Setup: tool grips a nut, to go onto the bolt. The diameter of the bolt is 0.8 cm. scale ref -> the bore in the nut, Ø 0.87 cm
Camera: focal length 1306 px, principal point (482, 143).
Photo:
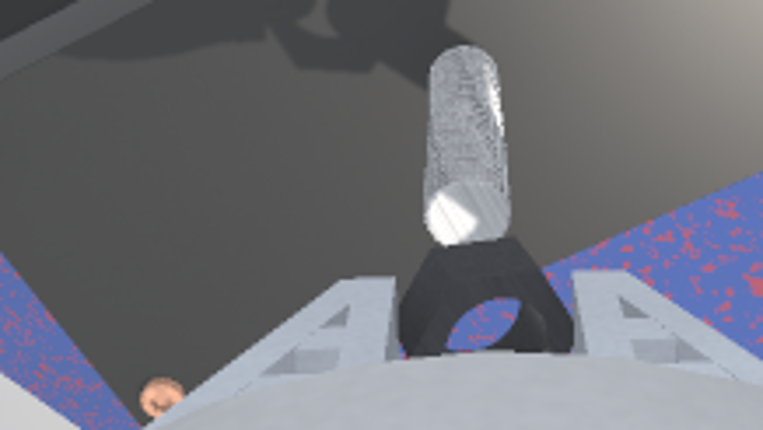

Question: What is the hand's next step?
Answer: Tilt the nut's back end 16° to the left and 5° away from the viewer, pivoting on its leading end. Shift the nut 3.4 mm toward the viewer. Then guide it straight on.
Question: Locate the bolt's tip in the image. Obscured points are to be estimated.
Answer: (467, 217)
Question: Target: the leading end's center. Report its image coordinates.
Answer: (472, 307)
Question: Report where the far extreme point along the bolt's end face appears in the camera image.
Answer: (469, 253)
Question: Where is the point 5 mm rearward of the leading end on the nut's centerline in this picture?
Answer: (490, 335)
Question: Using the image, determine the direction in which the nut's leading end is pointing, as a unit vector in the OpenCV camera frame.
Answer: [-0.30, -0.36, 0.89]
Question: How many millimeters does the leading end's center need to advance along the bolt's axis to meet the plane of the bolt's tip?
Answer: 9.5 mm
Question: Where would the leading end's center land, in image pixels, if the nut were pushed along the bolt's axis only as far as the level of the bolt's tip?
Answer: (470, 249)
